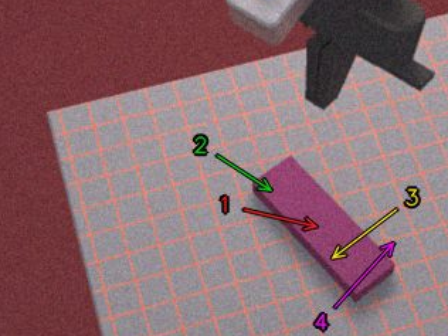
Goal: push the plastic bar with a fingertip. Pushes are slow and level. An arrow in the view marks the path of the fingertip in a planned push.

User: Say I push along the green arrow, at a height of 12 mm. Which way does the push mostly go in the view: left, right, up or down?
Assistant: right

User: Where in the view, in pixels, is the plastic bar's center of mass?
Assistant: [322, 227]

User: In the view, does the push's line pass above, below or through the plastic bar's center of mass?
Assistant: Through it

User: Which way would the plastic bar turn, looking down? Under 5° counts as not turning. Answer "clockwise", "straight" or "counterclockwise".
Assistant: straight
